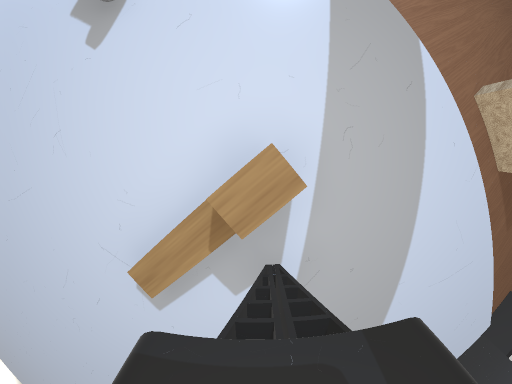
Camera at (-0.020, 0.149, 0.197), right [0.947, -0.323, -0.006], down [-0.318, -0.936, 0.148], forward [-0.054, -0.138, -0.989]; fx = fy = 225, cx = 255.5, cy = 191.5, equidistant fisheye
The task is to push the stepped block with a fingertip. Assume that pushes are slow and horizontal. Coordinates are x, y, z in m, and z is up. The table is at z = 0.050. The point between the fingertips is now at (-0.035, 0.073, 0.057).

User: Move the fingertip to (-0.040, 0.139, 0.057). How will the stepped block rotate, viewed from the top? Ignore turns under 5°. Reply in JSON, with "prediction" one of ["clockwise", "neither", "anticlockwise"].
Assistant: {"prediction": "anticlockwise"}

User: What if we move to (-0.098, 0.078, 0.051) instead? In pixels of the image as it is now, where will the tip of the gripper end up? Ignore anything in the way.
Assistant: (190, 283)

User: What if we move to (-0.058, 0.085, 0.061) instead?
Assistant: (235, 269)

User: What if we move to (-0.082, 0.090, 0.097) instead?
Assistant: (185, 301)

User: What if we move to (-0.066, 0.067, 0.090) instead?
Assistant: (229, 318)
